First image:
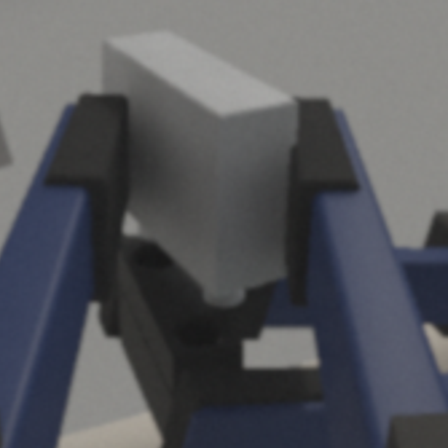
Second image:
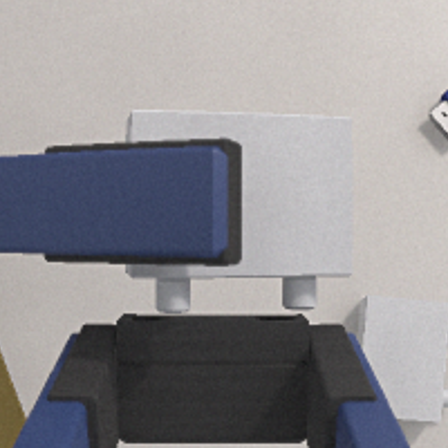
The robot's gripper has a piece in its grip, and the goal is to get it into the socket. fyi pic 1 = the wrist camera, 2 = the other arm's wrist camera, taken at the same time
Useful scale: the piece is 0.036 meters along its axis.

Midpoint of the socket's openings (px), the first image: (175, 291)
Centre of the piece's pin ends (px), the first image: (187, 264)
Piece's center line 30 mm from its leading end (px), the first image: (189, 104)
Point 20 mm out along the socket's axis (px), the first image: (175, 185)
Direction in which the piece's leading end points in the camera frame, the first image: [-0.02, 0.97, 0.25]
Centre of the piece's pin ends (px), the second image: (237, 310)
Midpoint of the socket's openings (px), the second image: (212, 317)
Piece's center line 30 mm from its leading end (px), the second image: (237, 150)
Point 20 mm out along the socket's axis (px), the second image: (212, 214)
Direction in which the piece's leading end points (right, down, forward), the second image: [0.00, 1.00, 0.03]
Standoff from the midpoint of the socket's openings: 1.9 mm
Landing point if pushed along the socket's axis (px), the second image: (237, 320)
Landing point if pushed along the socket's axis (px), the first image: (187, 274)
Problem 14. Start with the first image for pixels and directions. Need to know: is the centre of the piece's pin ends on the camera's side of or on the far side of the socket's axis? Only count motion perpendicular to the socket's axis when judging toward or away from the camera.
Far side
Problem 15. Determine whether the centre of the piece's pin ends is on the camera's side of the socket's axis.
No
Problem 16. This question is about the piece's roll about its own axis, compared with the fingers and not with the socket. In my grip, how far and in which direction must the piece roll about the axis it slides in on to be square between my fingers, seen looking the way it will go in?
30.0° clockwise
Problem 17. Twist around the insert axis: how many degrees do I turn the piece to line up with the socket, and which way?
11.2°, clockwise
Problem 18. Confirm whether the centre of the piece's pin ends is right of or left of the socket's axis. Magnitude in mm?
Right, 2.1 mm
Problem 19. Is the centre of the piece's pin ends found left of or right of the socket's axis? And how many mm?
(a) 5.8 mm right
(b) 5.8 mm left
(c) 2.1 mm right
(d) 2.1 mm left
c
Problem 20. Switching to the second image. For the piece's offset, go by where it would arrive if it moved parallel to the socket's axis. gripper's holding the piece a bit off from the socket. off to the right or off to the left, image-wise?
to the right
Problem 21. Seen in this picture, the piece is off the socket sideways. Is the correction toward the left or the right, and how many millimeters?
Toward the left, 4.8 mm
